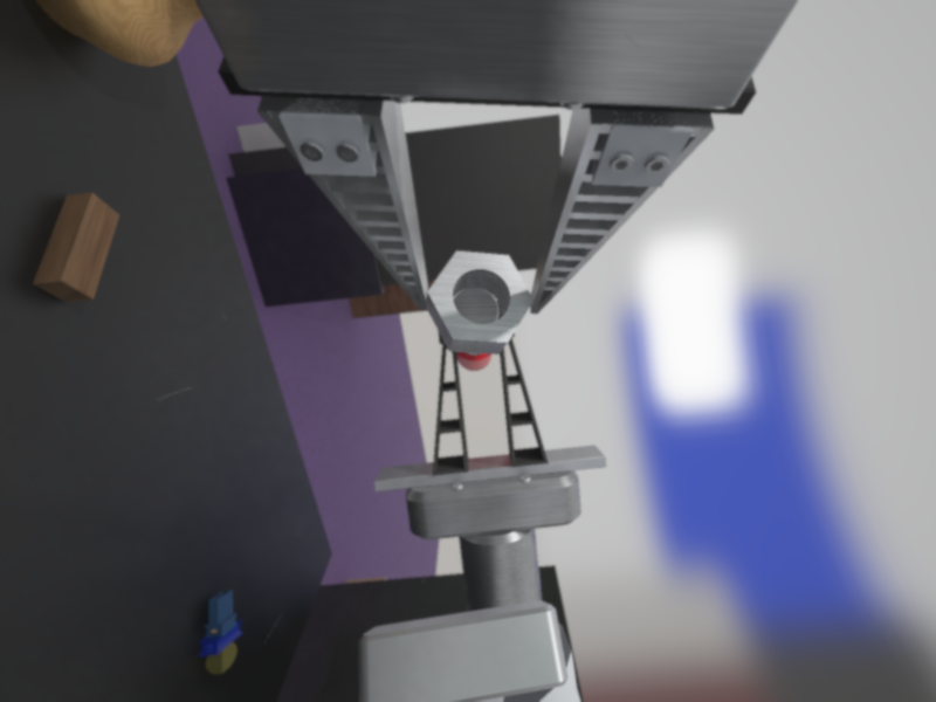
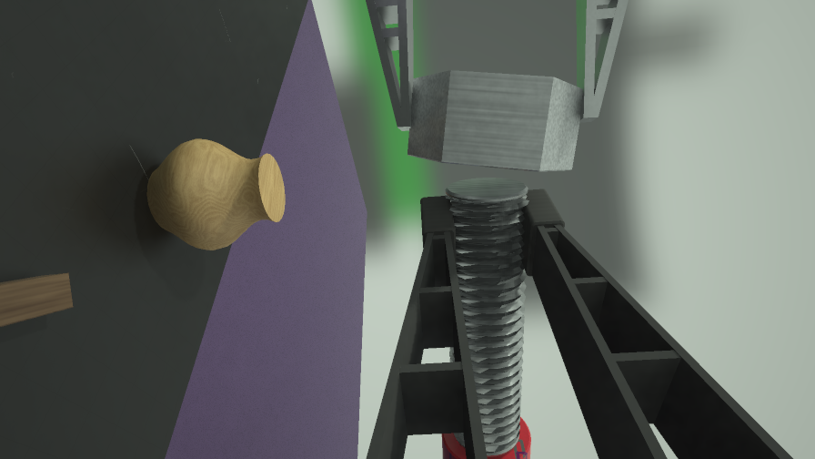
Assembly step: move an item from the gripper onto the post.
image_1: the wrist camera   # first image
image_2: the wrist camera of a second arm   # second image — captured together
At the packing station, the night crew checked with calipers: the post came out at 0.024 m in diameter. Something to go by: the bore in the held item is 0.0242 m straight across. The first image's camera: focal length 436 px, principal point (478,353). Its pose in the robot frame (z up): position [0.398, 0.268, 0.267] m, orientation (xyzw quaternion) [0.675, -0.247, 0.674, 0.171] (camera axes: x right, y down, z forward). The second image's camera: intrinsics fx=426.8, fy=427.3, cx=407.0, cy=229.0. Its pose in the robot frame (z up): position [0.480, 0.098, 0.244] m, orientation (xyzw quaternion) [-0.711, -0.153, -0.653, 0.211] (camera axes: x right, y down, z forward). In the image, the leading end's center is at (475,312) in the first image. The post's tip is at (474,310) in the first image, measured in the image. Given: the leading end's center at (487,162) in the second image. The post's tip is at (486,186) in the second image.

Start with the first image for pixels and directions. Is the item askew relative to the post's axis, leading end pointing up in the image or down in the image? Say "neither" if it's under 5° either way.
Down
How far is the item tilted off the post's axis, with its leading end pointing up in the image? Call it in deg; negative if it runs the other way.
-7
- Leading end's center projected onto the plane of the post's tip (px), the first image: (475,315)
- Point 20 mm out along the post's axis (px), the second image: (486,113)
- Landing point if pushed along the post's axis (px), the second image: (487,188)
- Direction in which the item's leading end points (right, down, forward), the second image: [-0.08, 0.97, 0.22]
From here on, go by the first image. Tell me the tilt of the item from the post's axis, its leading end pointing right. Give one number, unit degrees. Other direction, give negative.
-7
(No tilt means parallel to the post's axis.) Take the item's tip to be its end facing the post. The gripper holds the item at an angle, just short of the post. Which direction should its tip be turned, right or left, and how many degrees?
Right, 7 degrees
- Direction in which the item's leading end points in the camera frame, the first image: [-0.14, 0.24, 0.96]
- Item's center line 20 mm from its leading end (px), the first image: (481,296)
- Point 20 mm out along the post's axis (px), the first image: (474,300)
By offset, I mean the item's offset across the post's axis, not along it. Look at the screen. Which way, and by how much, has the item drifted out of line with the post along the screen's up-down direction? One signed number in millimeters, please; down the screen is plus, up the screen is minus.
+2 mm
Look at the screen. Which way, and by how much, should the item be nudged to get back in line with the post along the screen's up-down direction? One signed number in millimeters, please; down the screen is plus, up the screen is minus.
-2 mm
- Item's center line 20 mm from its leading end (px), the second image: (496,85)
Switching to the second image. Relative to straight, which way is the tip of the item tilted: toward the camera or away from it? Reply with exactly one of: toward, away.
toward
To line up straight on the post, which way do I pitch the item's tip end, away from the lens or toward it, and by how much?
Away from the lens, 8°
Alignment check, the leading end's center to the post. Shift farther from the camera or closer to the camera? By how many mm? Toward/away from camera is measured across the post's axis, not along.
Farther, 2 mm
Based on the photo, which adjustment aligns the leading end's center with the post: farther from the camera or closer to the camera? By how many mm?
Farther, 2 mm
